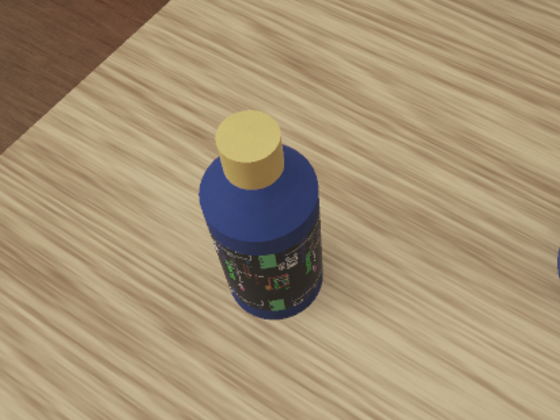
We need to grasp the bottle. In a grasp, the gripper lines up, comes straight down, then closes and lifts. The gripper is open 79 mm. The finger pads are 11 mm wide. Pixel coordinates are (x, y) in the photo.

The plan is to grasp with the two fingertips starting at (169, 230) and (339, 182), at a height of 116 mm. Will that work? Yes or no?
No
